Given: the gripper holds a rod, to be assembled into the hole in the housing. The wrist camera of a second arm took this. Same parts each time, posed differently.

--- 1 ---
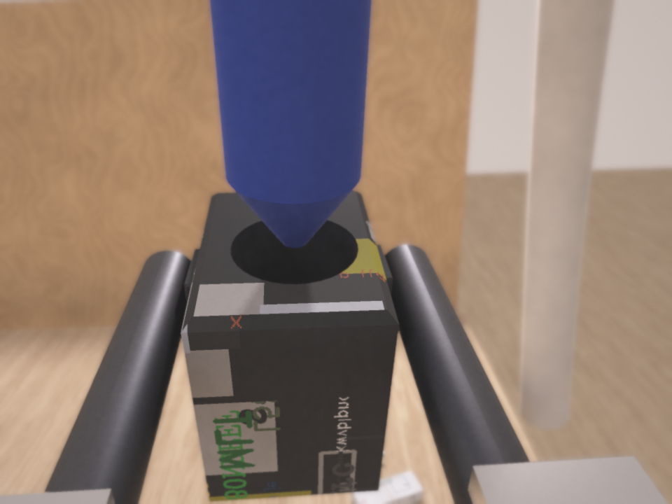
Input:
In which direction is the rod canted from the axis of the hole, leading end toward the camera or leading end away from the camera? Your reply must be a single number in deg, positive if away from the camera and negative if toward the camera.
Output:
0
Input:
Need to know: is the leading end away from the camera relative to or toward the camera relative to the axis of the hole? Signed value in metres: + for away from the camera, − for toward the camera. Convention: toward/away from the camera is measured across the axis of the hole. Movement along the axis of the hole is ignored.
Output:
0.0000

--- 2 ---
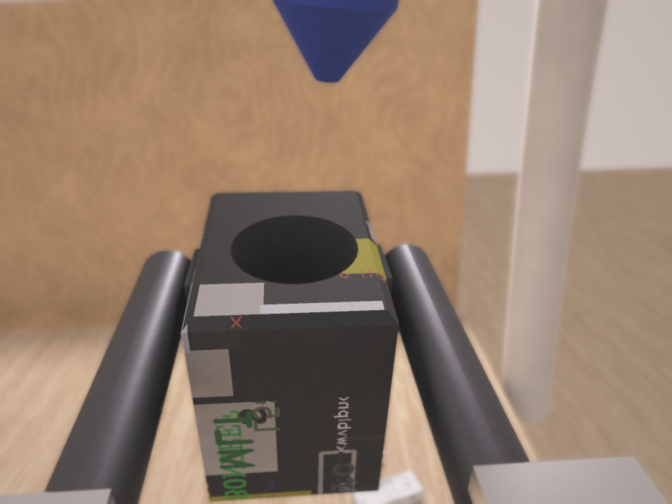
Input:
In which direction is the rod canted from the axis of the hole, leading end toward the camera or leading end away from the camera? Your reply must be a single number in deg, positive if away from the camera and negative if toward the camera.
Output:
-3
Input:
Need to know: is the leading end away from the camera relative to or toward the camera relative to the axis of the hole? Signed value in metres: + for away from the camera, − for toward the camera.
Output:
+0.0228

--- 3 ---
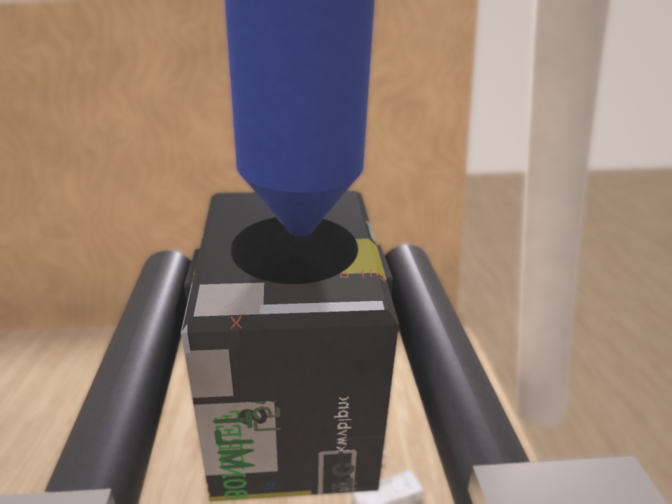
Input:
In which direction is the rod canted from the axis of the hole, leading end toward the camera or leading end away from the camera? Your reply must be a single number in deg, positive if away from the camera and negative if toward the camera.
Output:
0
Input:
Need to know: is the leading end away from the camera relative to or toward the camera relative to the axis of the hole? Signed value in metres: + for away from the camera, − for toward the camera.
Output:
+0.0069

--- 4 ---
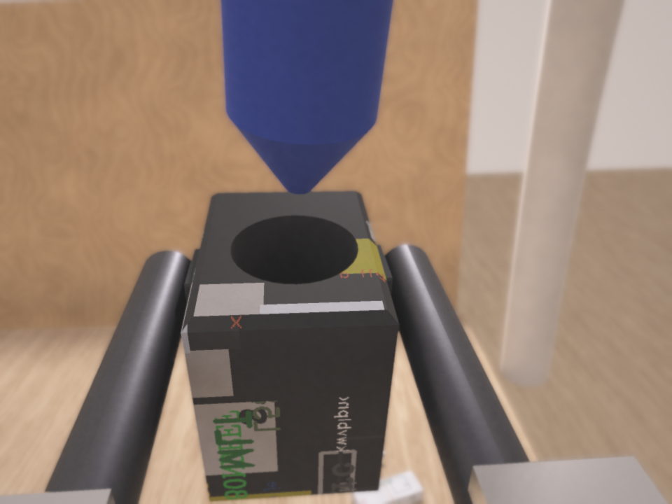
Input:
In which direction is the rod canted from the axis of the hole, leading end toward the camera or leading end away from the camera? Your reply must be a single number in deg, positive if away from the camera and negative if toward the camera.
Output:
+5
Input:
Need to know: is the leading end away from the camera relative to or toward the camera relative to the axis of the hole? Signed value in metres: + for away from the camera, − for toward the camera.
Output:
-0.0031

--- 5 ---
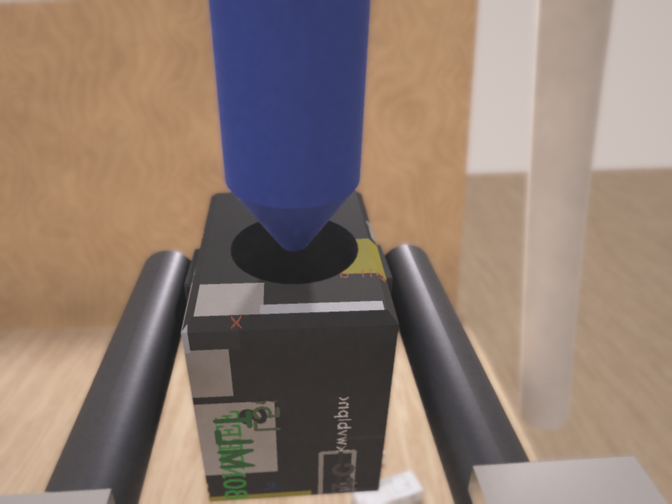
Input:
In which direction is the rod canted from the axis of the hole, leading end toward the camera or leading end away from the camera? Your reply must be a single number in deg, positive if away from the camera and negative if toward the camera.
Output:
0
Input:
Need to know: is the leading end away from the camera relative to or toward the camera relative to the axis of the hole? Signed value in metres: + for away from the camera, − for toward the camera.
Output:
-0.0001

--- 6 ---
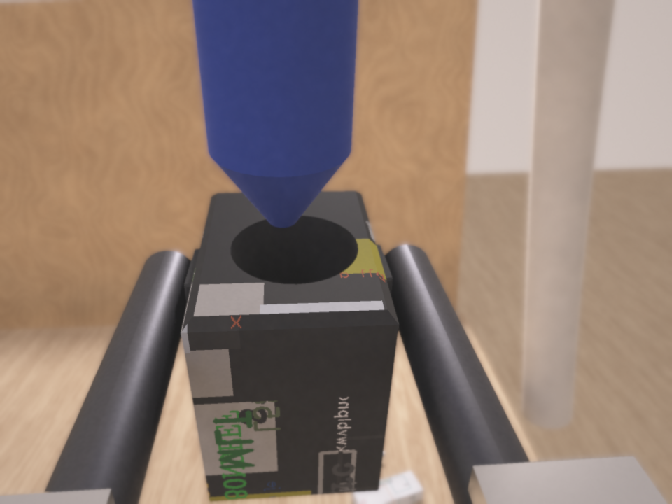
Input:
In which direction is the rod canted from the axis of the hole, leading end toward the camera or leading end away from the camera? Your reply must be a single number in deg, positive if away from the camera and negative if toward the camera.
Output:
0
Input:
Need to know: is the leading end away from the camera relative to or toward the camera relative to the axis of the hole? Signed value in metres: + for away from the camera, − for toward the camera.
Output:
-0.0024

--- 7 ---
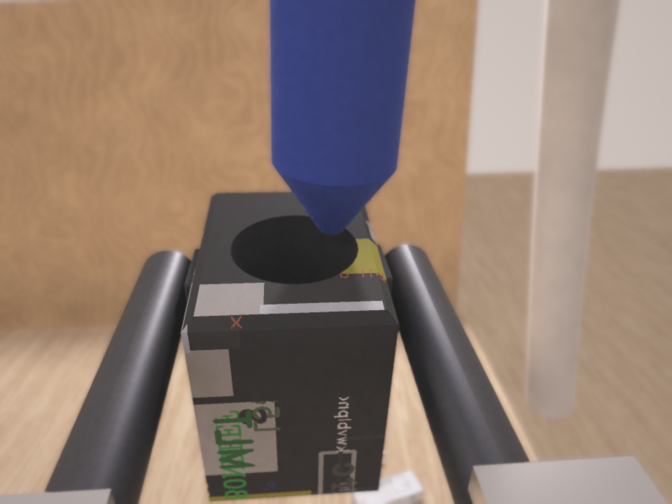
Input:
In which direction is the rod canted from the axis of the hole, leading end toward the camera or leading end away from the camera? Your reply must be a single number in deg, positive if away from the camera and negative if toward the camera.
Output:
-4
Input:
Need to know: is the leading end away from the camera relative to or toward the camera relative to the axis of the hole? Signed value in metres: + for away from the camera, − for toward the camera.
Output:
+0.0071

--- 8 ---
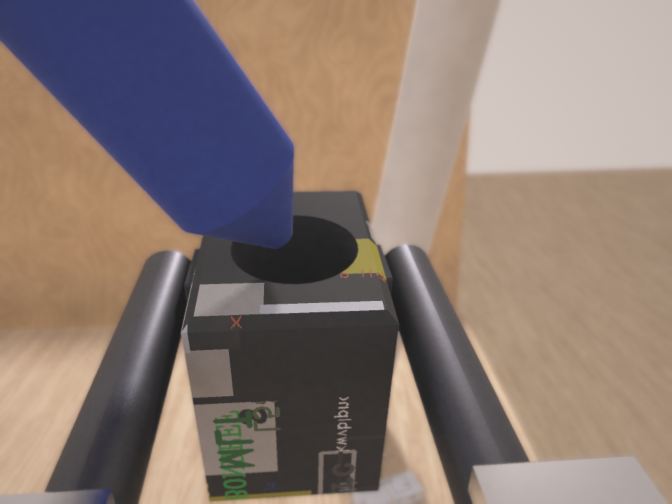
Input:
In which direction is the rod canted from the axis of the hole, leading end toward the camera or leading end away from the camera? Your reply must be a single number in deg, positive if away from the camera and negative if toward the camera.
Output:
+5
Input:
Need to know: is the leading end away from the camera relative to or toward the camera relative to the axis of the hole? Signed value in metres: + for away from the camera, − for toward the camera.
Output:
-0.0029
